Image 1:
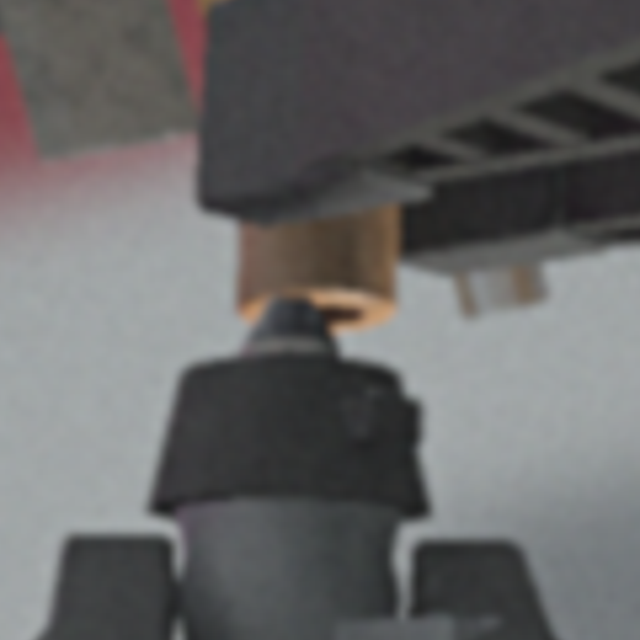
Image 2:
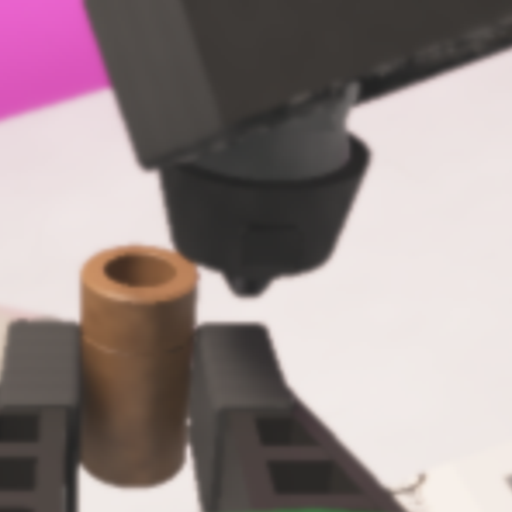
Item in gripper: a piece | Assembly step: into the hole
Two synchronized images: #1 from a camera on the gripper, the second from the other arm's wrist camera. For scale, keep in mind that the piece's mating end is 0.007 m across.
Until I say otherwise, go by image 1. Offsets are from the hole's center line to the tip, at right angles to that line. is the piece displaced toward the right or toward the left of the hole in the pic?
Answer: toward the left
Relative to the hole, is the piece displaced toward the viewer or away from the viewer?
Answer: Toward the viewer
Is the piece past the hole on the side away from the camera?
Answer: No
